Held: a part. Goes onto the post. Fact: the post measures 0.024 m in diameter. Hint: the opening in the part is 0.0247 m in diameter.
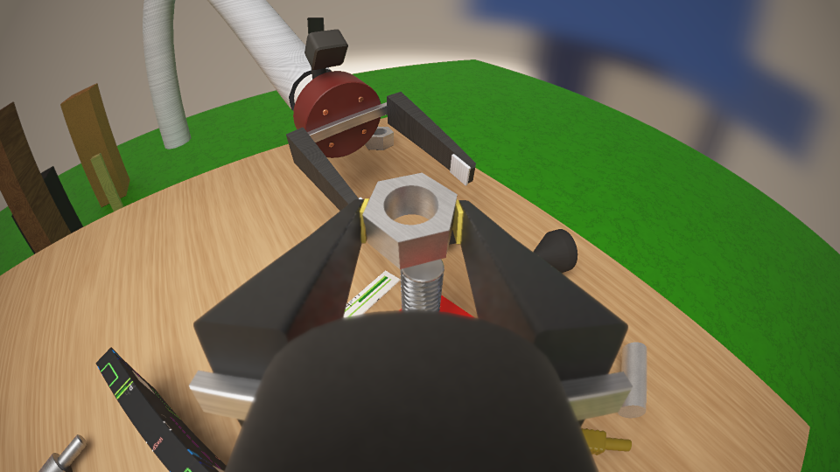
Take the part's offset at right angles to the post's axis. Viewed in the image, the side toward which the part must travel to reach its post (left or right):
Right
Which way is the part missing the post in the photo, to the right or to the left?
It's missing it to the left.
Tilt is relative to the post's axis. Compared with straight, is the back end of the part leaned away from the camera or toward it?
Toward the camera
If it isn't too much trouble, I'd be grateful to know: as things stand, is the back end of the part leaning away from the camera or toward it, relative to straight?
Toward
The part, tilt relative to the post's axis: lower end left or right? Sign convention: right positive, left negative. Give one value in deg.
1
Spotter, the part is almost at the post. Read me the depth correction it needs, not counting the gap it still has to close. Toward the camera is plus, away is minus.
+1 mm
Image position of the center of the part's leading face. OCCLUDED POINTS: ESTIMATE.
(411, 232)
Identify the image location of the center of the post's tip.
(422, 264)
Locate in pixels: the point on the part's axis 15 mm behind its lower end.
(411, 212)
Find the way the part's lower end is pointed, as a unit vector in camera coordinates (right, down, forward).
[-0.02, 0.63, 0.78]
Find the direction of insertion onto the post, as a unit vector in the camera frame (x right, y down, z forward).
[-0.03, 0.76, 0.65]
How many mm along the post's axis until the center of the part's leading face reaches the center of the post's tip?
21 mm
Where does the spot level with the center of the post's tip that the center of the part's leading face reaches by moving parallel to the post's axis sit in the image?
(411, 262)
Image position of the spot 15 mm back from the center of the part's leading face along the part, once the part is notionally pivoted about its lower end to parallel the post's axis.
(411, 208)
